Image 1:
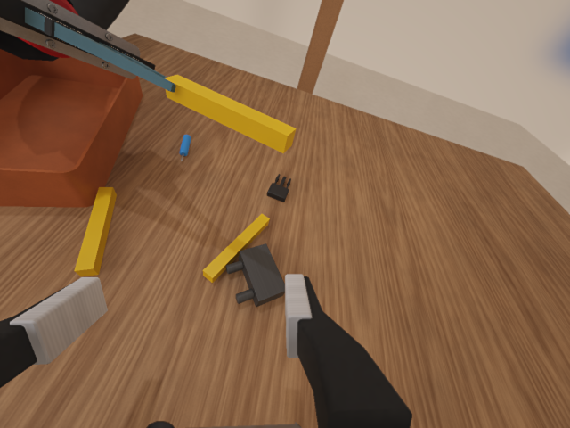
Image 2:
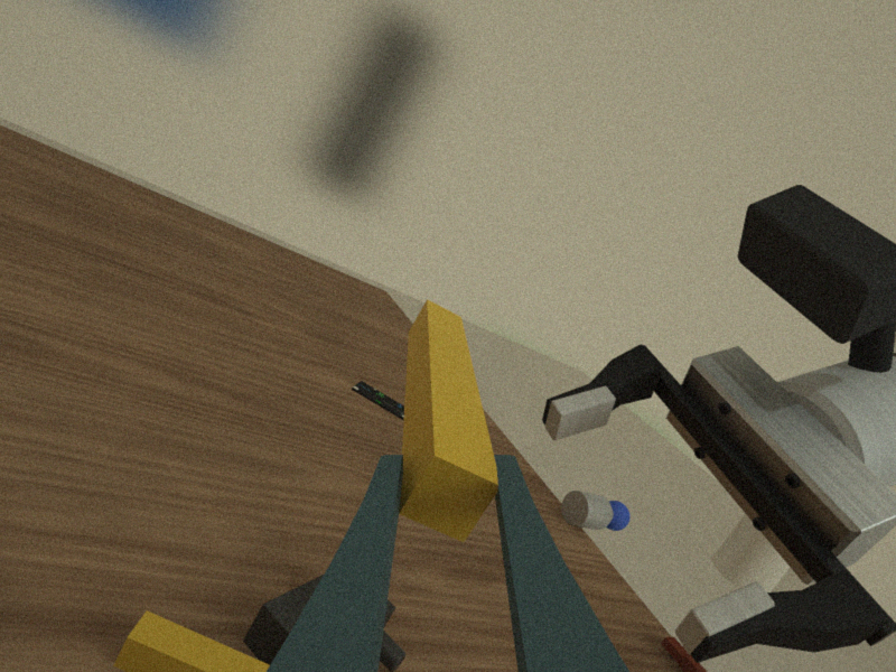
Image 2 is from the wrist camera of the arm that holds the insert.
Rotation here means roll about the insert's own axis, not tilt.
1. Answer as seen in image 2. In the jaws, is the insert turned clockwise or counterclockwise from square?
Clockwise

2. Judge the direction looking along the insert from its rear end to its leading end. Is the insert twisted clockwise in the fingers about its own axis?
Yes

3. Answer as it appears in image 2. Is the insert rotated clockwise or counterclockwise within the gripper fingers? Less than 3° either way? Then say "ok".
Clockwise

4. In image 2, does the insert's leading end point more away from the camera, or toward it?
Away
